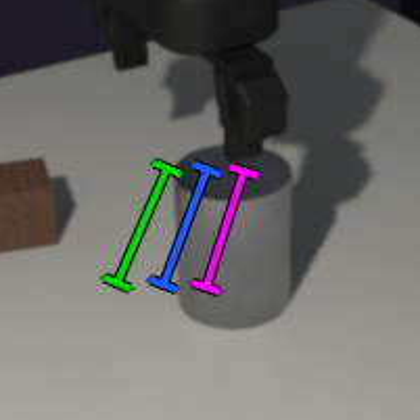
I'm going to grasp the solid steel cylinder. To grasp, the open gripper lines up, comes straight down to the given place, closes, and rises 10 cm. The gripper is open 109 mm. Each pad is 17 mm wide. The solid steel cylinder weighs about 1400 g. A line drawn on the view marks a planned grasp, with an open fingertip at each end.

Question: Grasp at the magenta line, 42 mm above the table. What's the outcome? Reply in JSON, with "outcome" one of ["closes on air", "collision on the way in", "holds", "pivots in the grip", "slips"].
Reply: {"outcome": "holds"}
